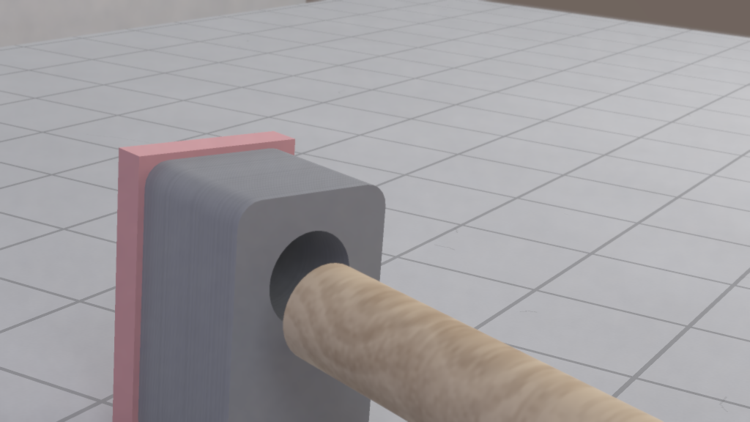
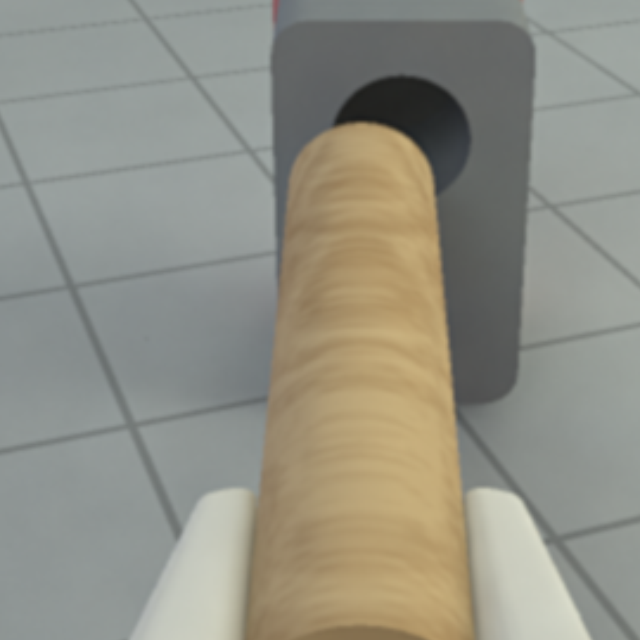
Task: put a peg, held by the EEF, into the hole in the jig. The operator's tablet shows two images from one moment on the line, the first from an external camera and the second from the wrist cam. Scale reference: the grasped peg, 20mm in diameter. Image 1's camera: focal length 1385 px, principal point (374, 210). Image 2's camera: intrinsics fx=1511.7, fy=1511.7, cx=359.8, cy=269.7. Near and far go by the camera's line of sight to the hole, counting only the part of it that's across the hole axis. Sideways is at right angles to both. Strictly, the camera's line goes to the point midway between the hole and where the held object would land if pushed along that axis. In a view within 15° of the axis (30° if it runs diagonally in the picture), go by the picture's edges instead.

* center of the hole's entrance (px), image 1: (310, 279)
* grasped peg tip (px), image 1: (324, 312)
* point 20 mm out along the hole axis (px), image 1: (373, 309)
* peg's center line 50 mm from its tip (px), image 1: (508, 411)
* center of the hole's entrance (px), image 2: (401, 141)
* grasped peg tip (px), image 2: (361, 189)
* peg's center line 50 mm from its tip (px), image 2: (360, 392)
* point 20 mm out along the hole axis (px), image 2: (404, 200)
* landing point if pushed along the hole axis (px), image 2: (361, 154)
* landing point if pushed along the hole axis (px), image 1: (286, 293)

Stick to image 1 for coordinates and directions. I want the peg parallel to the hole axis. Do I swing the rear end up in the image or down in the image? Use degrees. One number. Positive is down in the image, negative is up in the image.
-1

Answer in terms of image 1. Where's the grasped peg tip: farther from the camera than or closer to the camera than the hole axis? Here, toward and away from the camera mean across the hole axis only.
closer
